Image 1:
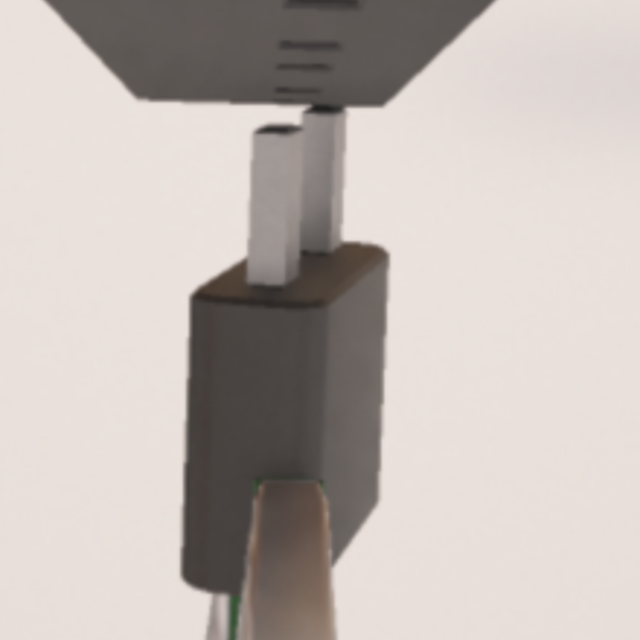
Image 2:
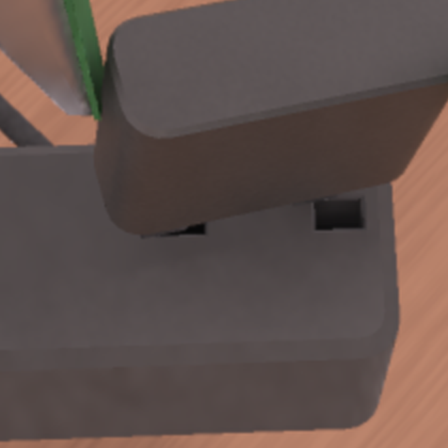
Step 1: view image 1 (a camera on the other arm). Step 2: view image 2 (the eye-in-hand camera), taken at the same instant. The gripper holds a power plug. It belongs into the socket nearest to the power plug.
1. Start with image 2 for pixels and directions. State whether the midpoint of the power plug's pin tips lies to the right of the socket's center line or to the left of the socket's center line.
Left

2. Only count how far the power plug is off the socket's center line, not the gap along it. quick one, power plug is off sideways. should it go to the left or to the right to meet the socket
to the right

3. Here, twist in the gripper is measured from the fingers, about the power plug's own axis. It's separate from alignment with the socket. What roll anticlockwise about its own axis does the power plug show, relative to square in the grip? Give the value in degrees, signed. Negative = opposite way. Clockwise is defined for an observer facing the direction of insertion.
+17

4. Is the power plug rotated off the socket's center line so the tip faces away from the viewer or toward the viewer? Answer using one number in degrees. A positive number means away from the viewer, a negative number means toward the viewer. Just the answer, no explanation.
0

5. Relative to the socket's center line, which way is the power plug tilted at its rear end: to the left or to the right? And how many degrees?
9° right

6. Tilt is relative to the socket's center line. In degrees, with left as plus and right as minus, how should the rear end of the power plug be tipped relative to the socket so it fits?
+9°

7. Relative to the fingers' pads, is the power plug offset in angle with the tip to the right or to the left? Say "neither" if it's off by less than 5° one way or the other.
Left

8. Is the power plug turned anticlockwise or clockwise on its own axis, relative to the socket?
Anticlockwise

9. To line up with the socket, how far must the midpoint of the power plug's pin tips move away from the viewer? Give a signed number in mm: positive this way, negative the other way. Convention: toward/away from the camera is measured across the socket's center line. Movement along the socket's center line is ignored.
-0.7

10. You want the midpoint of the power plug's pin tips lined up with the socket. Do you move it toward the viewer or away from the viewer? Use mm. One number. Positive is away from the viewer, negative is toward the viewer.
-0.7

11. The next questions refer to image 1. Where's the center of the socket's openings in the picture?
[295, 97]

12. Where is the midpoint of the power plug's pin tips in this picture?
[302, 116]

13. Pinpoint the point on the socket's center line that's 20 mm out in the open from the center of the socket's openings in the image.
[290, 279]

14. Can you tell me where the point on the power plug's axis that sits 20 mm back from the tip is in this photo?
[295, 298]

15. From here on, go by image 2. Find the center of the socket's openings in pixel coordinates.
[260, 216]

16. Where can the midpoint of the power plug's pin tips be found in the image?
[235, 206]

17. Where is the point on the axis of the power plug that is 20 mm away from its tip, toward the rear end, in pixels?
[257, 147]

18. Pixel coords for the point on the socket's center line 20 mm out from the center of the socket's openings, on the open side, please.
[259, 158]

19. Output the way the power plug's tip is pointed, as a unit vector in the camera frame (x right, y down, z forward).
[-0.15, 0.27, 0.95]

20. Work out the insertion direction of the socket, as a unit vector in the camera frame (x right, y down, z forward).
[0.01, 0.28, 0.96]

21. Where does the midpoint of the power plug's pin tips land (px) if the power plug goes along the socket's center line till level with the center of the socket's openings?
[236, 212]

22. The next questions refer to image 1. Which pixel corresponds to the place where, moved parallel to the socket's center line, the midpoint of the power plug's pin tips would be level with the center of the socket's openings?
[303, 95]

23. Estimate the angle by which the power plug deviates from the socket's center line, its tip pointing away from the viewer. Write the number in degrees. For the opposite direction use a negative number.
-9
